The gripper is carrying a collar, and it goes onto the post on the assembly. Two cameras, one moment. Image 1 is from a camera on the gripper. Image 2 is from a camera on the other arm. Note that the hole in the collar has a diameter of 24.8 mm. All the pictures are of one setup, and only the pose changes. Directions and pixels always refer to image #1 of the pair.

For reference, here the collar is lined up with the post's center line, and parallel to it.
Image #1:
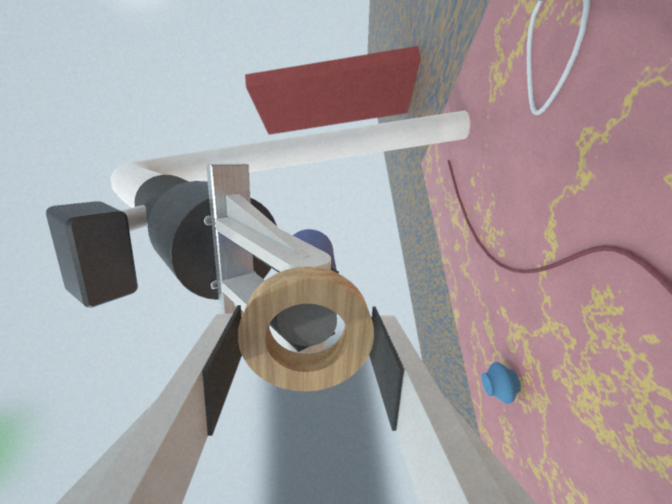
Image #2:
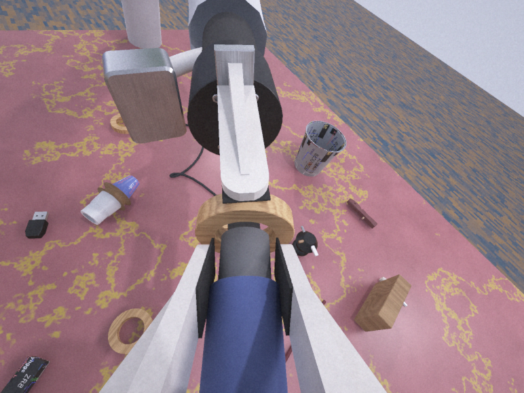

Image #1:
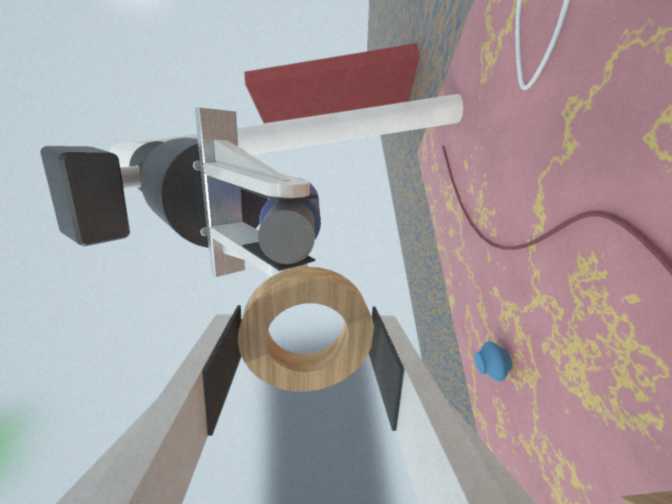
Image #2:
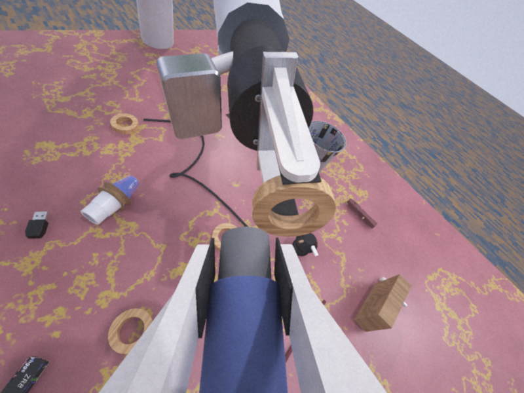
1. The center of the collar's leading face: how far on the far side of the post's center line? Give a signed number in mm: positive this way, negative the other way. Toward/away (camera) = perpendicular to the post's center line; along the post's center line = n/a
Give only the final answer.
22.7
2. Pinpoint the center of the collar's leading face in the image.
[306, 322]
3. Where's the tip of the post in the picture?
[286, 238]
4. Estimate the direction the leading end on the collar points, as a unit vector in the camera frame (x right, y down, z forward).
[-0.14, -0.36, 0.92]

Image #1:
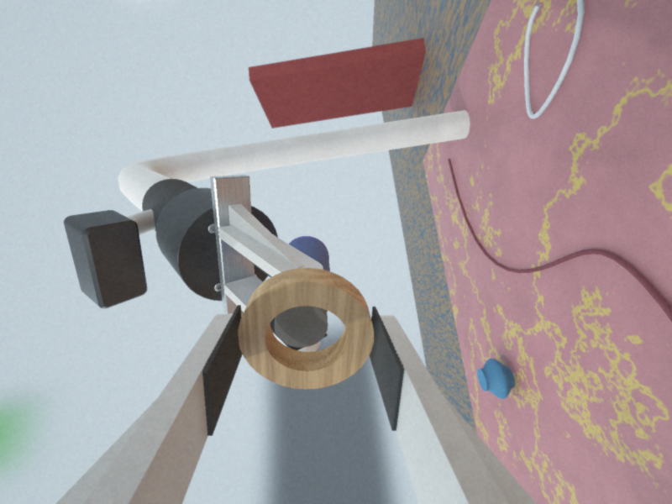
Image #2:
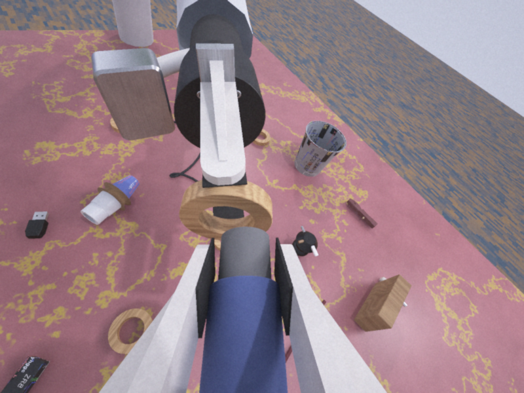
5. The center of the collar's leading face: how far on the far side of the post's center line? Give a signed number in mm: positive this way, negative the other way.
-8.5
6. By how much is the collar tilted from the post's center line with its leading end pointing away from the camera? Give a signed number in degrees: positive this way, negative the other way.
-2
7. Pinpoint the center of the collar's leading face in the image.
[308, 322]
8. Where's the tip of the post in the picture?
[301, 325]
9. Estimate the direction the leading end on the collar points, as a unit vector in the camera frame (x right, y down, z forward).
[-0.04, -0.41, 0.91]

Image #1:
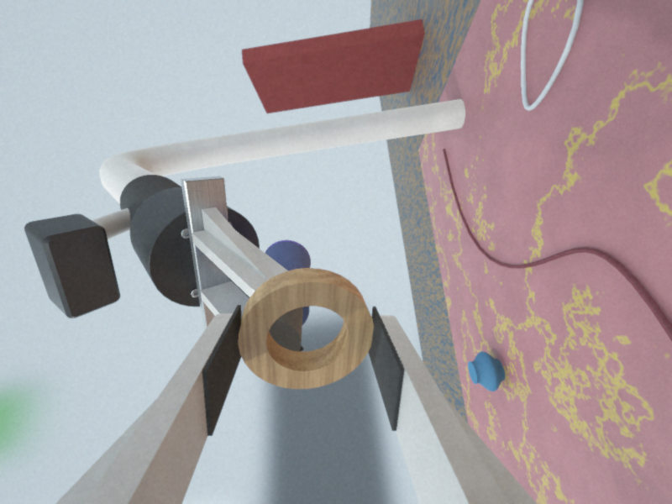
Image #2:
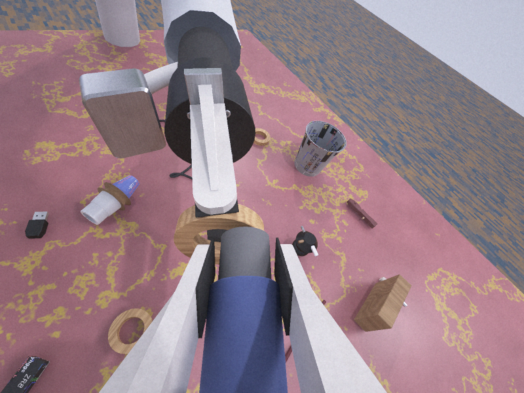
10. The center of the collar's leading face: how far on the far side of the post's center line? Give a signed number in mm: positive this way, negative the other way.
-12.4
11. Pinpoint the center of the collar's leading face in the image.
[306, 322]
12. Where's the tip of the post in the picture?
[272, 343]
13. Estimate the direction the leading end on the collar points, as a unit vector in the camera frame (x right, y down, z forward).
[-0.16, -0.42, 0.89]
